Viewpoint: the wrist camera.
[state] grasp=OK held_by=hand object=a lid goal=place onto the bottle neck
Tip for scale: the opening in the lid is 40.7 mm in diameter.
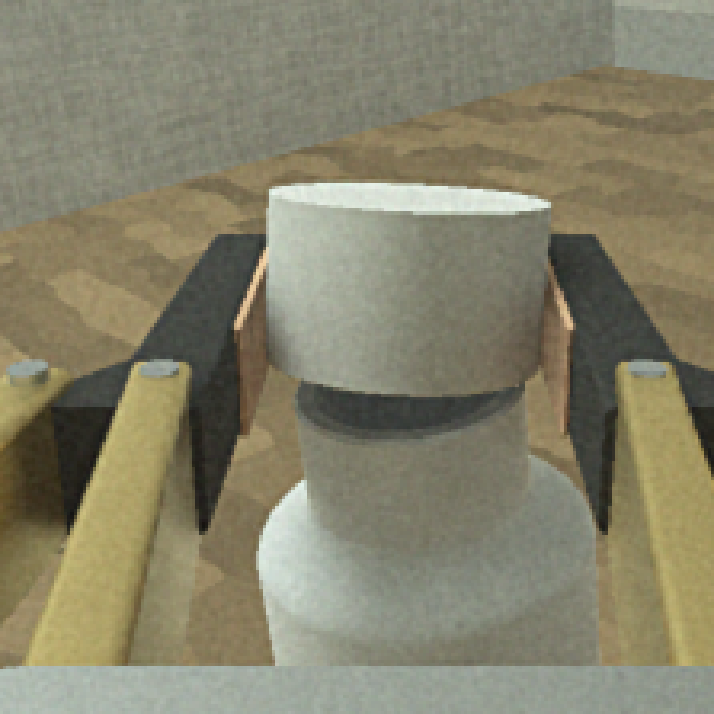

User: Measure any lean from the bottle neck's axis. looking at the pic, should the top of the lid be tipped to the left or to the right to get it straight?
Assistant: left
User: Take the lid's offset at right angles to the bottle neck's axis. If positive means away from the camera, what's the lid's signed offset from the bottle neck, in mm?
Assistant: -5.2 mm
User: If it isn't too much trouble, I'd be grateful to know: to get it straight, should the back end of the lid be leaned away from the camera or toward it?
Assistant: Toward
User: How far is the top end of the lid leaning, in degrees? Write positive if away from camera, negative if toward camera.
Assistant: +12°
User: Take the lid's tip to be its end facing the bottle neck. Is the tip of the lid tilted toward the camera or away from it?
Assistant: toward
